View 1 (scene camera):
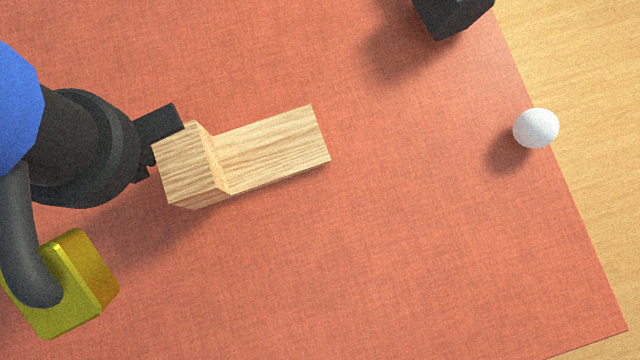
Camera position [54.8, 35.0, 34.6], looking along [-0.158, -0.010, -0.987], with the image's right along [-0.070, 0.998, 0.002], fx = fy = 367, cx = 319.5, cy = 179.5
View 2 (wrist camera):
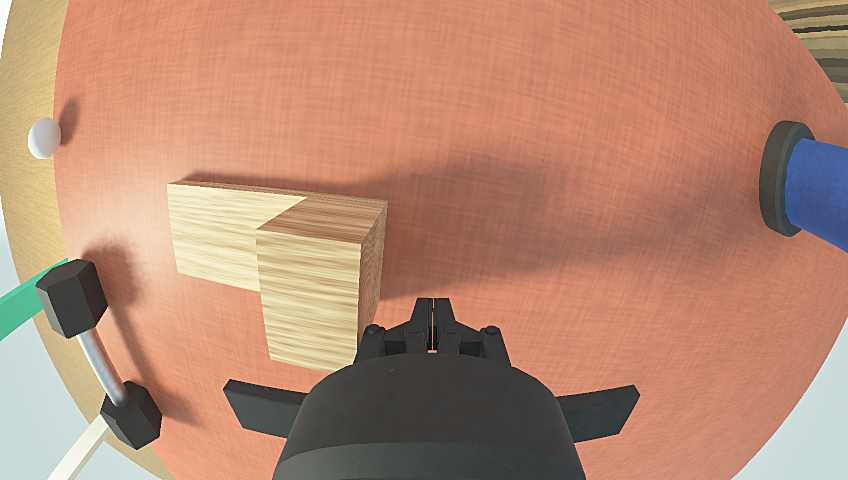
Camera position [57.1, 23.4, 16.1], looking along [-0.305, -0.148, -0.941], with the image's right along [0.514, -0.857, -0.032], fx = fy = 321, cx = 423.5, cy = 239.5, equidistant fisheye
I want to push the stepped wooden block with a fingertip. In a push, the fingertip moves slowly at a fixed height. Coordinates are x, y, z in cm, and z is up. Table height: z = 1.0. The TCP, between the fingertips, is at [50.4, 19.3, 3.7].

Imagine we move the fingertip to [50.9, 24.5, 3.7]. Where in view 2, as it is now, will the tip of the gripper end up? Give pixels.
[337, 244]

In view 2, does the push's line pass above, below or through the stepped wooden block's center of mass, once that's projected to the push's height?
Above it

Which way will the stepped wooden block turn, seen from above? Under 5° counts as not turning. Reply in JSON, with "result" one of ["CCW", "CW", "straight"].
{"result": "CCW"}

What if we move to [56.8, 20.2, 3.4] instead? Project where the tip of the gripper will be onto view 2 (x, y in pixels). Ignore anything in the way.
[498, 177]
